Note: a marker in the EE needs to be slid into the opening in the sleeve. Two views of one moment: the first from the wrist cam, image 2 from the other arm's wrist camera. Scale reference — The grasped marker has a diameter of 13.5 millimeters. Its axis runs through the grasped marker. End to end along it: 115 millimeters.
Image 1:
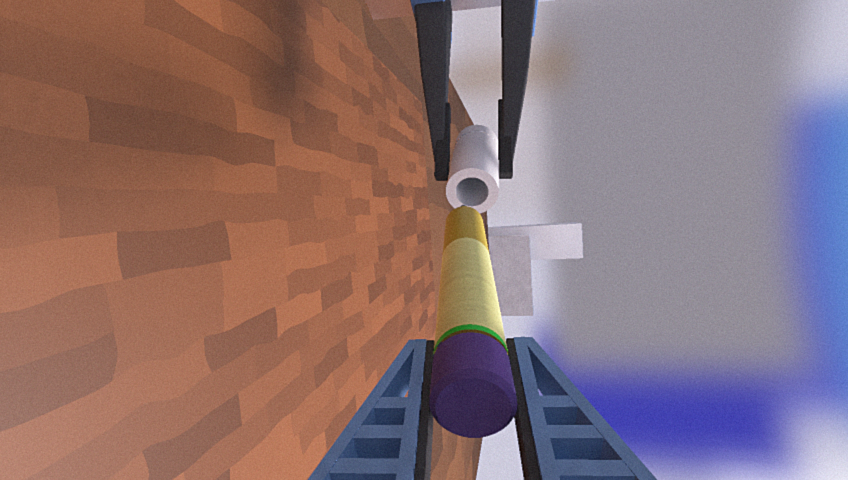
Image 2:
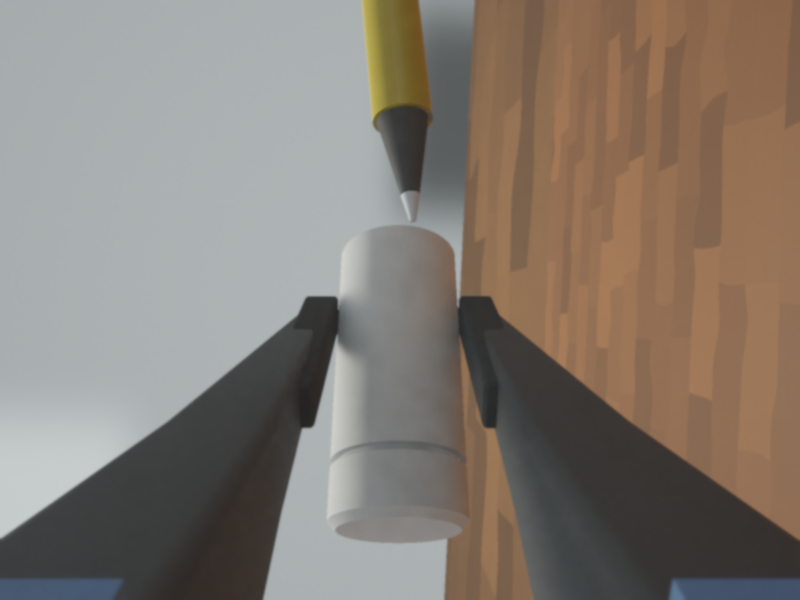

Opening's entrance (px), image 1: (471, 192)
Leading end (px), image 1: (463, 205)
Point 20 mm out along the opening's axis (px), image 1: (469, 216)
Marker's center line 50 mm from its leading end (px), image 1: (465, 250)
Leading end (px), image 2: (413, 221)
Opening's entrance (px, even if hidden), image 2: (398, 260)
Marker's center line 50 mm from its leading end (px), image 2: (392, 24)
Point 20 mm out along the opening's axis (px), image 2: (398, 185)
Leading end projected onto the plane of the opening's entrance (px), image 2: (413, 261)
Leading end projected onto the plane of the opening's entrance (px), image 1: (464, 193)
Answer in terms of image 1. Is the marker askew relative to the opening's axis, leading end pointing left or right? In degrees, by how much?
Left, 3°
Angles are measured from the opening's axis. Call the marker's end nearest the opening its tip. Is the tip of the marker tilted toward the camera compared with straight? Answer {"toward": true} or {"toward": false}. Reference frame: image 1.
{"toward": false}
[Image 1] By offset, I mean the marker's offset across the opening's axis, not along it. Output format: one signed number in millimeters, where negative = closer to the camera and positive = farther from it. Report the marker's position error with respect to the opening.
1.1
